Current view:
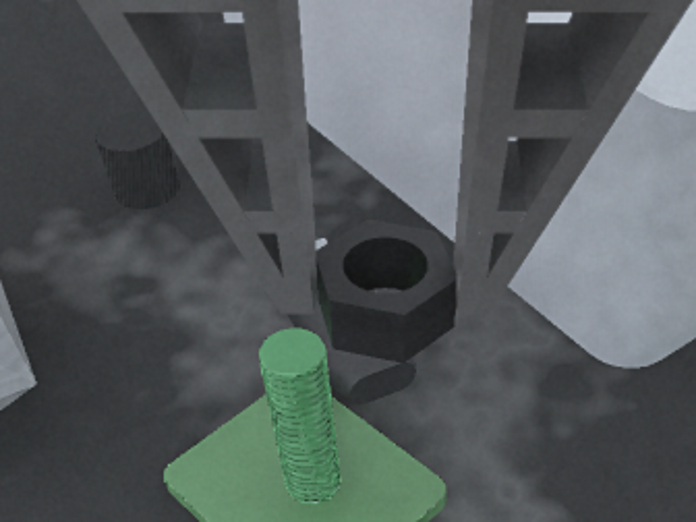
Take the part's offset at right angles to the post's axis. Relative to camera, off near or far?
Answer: Near
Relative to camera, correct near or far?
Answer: Far
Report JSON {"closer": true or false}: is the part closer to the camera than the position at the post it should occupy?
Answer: {"closer": true}
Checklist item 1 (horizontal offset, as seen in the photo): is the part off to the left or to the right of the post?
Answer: Right
